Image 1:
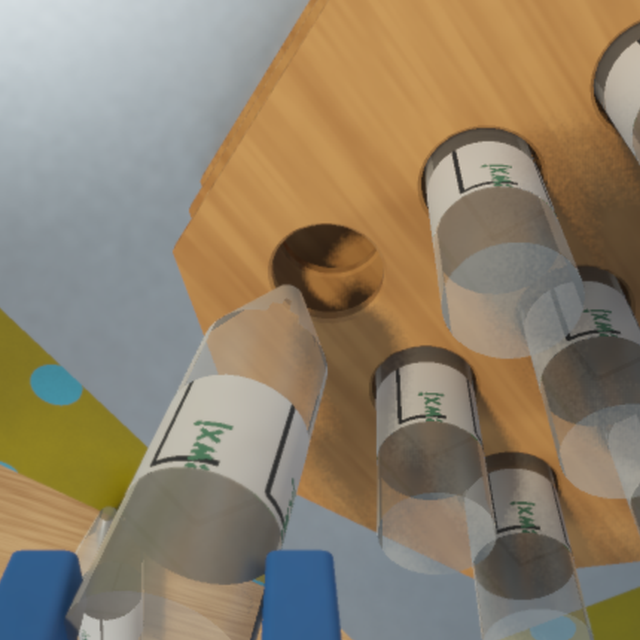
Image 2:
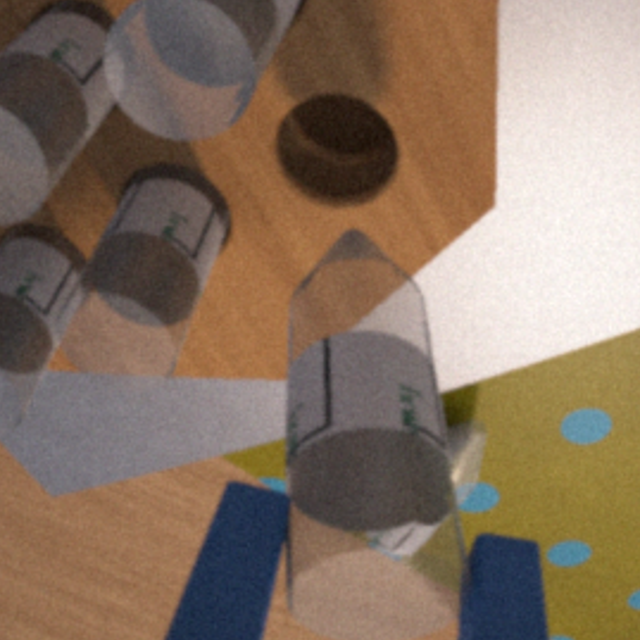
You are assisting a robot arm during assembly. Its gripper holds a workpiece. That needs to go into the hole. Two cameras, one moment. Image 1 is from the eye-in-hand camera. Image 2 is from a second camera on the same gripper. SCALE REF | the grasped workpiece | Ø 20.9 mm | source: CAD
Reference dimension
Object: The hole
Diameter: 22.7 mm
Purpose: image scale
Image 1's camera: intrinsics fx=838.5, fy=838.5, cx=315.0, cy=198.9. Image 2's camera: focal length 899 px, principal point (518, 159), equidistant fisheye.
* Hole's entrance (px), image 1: (327, 274)
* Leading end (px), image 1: (288, 296)
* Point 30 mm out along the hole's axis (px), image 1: (319, 372)
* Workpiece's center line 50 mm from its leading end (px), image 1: (205, 517)
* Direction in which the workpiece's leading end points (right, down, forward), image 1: [0.19, -0.46, 0.87]
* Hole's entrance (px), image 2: (335, 152)
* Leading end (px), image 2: (353, 241)
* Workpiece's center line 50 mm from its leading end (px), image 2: (368, 472)
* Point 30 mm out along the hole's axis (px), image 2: (312, 247)
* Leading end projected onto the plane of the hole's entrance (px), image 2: (363, 188)
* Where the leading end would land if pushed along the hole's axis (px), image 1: (295, 247)

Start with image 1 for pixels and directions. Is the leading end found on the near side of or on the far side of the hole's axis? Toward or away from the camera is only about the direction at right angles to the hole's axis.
Near side

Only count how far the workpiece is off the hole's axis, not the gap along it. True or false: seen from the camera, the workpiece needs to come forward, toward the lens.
False

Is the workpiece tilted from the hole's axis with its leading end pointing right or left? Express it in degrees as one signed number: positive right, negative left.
+7

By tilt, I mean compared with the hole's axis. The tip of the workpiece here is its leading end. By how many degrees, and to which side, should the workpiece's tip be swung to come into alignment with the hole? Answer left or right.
7 degrees, left

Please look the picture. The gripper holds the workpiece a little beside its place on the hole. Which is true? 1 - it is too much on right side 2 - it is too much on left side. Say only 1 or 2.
2

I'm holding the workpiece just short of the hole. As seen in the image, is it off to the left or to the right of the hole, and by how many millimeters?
To the left, 7 mm
